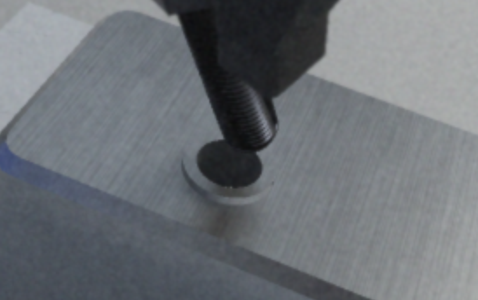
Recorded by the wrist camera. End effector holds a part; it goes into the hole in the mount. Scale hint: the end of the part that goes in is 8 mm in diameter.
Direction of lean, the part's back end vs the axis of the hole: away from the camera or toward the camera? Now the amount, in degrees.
Toward, 28°
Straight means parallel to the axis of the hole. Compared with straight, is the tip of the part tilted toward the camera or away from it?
The tip is tilted 28° away from the camera.
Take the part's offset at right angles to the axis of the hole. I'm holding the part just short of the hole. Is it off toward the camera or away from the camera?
It's off away from the camera.
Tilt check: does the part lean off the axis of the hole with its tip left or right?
Right
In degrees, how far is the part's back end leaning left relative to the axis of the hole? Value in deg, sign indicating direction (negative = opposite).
13
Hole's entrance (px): (229, 163)
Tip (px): (250, 127)
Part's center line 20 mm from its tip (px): (229, 63)
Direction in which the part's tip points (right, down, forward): [0.13, 0.52, 0.84]
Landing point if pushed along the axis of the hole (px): (243, 155)
